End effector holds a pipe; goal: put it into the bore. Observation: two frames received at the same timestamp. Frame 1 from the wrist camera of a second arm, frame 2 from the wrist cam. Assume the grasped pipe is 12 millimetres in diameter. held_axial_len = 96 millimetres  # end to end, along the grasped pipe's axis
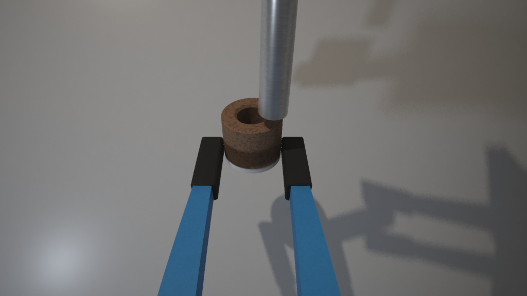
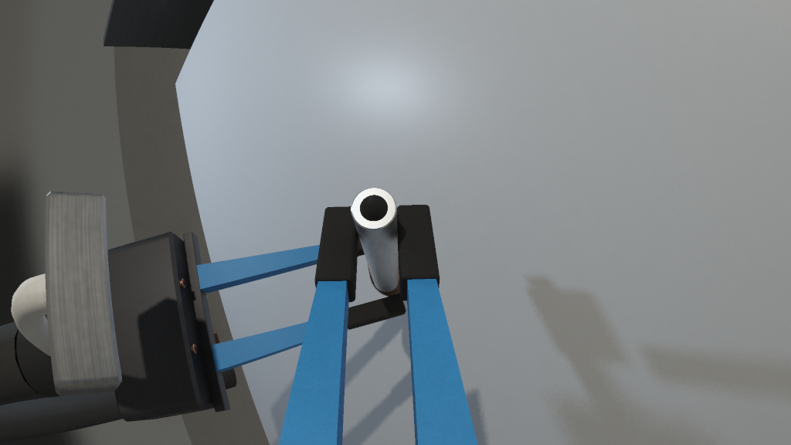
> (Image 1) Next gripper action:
Move the pipe 8.8 mm left and 6.9 mm away from the camera. Then guide it straight in.
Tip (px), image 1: (273,111)
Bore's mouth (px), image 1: (251,113)
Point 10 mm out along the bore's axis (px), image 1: (251,94)
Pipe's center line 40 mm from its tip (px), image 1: (278,15)
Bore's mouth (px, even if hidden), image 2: (395,261)
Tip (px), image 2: (386,279)
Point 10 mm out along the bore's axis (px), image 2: (395,255)
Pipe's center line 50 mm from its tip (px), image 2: (381,252)
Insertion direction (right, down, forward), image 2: [0.01, 0.35, 0.94]
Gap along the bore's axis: 6.0 mm
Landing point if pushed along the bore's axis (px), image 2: (386,282)
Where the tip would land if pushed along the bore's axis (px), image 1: (272,123)

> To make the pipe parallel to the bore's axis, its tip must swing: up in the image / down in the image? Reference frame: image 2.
Down

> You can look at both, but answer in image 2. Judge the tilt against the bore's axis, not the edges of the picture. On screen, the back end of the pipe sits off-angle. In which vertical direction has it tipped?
Down
